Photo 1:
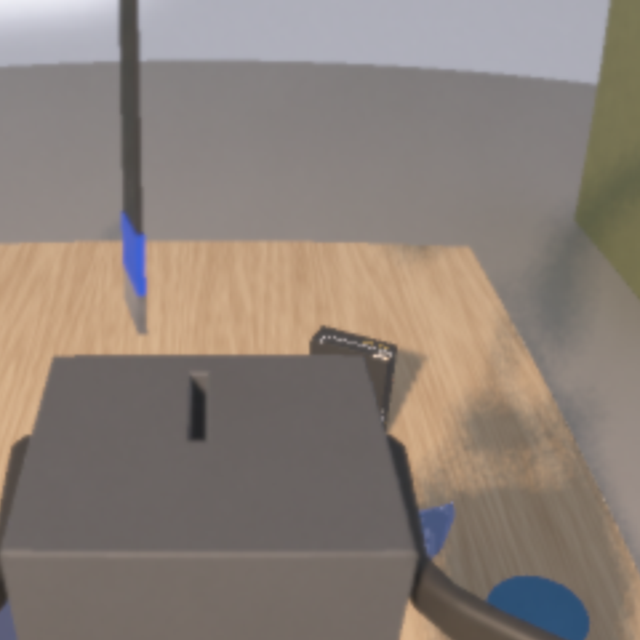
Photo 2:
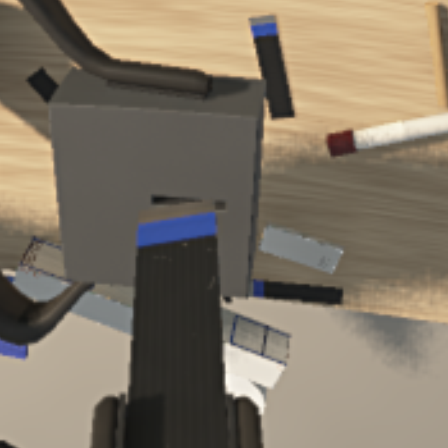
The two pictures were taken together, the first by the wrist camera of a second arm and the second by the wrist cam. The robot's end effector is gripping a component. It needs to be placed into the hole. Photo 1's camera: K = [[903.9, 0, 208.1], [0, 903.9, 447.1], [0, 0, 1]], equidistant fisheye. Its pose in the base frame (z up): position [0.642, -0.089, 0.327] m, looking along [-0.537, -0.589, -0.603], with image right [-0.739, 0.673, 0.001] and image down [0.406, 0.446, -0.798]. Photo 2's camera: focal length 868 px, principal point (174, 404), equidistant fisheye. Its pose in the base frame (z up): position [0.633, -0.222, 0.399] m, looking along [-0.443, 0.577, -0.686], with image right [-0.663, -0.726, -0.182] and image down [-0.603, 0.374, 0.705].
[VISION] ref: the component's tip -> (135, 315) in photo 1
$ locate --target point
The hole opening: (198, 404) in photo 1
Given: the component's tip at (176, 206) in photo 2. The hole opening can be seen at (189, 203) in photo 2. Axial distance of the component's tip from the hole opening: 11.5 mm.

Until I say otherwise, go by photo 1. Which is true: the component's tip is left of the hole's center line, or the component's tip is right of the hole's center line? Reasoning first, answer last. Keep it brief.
Leading end at (135, 315), hole at (198, 404)
Gap along the axis ≈ 11.5 mm
Pushed straight in, it lands at (139, 406)
Its miss has a component of 59.2 px left
Scale that way ≈ 8.98 px/mm
Offset = 59.2 / 8.98 = 6.6 mm
Answer: Left
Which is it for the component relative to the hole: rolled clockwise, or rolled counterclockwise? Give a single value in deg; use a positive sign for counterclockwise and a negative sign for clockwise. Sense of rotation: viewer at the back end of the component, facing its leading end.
11
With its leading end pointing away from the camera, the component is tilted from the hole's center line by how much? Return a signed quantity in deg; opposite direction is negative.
-9
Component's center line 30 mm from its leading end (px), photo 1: (128, 24)
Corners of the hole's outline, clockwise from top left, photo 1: (191, 373), (206, 373), (206, 439), (189, 439)
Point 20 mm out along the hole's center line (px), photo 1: (197, 238)
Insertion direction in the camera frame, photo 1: [0.00, 0.81, 0.59]
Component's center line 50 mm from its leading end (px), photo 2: (176, 438)
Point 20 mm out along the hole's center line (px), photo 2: (169, 270)
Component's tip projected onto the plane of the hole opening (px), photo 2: (187, 171)
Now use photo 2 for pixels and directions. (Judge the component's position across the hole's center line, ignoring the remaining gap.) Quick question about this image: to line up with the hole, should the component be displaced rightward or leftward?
It should be displaced rightward.
